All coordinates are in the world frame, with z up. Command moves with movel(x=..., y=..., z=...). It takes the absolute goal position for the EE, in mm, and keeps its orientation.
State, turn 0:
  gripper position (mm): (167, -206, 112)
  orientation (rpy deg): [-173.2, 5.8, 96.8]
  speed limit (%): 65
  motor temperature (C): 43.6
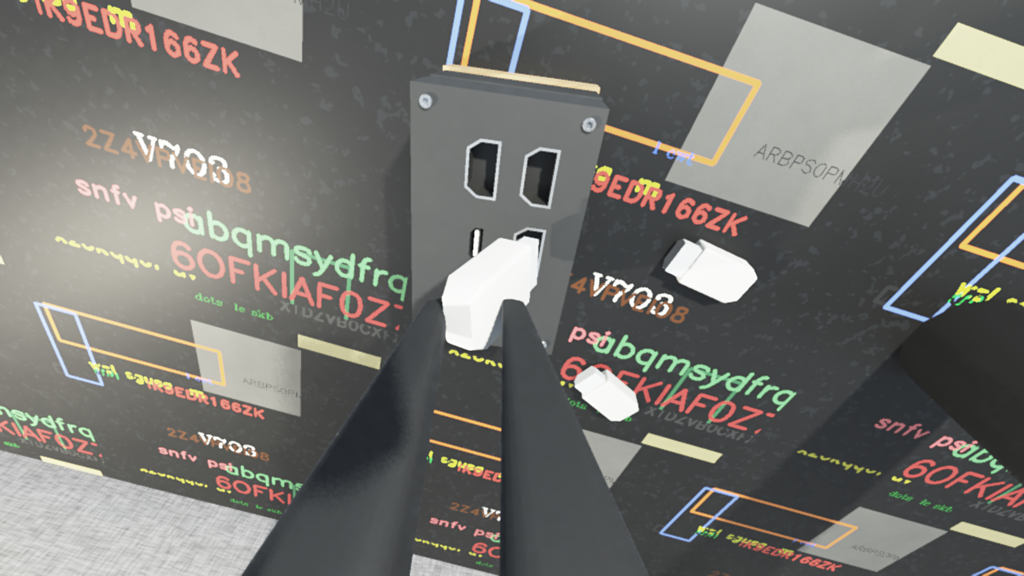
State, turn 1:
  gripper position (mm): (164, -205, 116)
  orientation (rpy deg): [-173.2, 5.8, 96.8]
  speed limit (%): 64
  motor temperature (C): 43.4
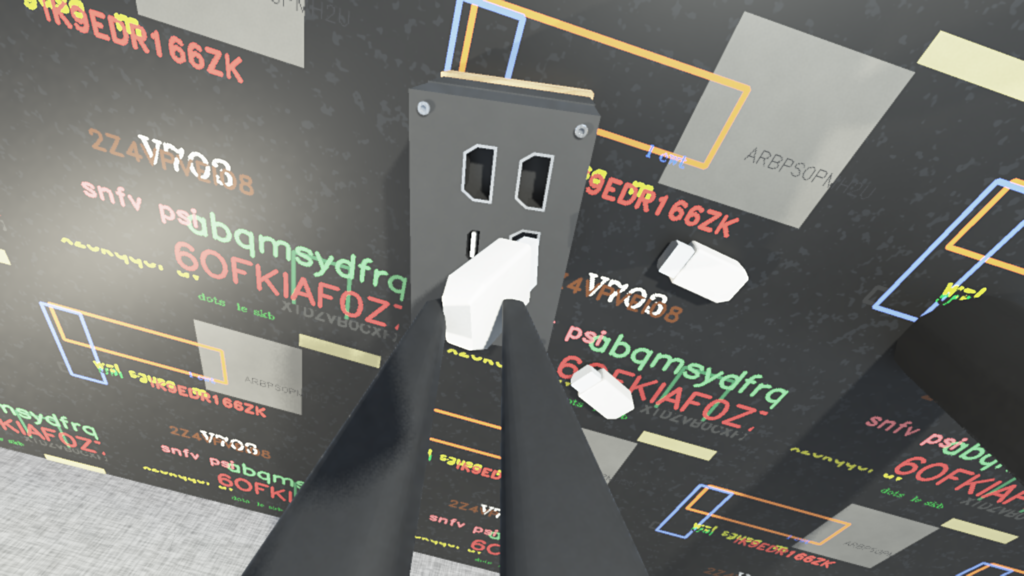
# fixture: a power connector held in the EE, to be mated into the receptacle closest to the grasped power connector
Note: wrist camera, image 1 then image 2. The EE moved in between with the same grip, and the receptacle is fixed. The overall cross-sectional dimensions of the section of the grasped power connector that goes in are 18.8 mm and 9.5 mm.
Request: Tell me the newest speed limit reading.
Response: 64%
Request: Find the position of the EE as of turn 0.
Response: (167, -206, 112)
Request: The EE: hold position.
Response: movel(x=164, y=-205, z=116)
